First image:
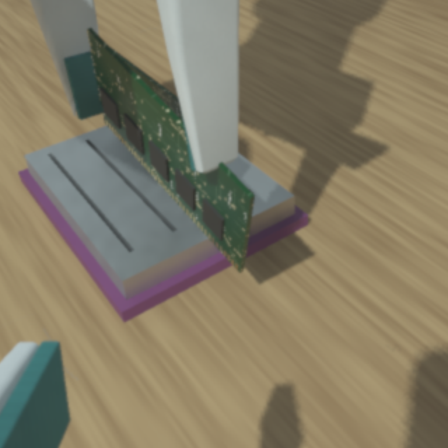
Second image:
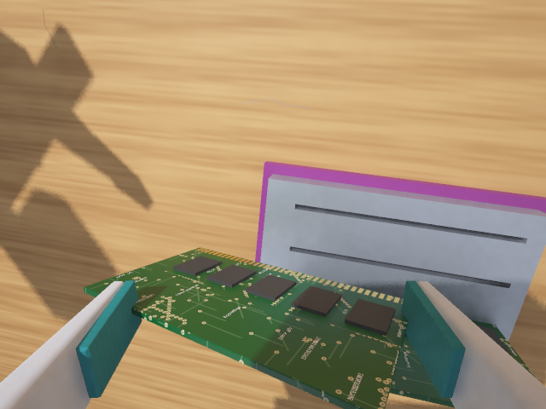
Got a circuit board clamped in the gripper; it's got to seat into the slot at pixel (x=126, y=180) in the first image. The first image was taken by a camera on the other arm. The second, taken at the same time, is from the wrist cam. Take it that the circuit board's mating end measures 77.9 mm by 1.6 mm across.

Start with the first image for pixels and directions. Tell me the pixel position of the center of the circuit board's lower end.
(169, 192)

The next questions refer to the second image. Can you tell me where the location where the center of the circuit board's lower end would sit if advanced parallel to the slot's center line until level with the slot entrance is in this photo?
(293, 251)

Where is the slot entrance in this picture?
(394, 266)

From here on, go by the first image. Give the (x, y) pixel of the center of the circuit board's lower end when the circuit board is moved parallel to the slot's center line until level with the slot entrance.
(175, 227)

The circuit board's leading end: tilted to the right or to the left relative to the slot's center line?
left

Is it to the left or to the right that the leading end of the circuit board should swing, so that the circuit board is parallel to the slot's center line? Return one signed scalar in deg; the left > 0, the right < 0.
-2.0

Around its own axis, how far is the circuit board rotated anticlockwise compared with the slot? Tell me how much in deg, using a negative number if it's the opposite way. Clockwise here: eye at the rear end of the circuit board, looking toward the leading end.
5.3

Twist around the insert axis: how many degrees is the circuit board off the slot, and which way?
5.3°, counterclockwise

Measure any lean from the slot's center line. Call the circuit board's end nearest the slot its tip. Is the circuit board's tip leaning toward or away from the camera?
It's leaning away from the camera.

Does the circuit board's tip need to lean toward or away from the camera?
It needs to lean toward the camera.

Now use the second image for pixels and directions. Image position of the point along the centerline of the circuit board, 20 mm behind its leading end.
(256, 292)

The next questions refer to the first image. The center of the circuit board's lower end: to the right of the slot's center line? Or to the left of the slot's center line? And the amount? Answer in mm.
14.8 mm right

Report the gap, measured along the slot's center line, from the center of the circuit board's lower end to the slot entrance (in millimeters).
16.2

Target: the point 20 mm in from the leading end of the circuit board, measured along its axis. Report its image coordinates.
(167, 158)

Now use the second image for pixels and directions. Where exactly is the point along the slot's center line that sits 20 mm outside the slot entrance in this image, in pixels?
(406, 296)

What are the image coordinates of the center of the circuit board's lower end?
(287, 271)

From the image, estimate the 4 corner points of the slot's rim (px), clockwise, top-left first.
(293, 247), (506, 282), (505, 287), (293, 251)

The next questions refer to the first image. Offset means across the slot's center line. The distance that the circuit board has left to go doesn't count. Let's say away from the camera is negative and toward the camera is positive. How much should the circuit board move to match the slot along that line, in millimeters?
-34.6 mm

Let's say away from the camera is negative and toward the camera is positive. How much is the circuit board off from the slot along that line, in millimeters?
+34.6 mm

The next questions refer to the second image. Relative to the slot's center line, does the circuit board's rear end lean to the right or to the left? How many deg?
18.1 degrees left

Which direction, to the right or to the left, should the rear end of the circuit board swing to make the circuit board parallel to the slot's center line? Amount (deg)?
18.1 degrees right
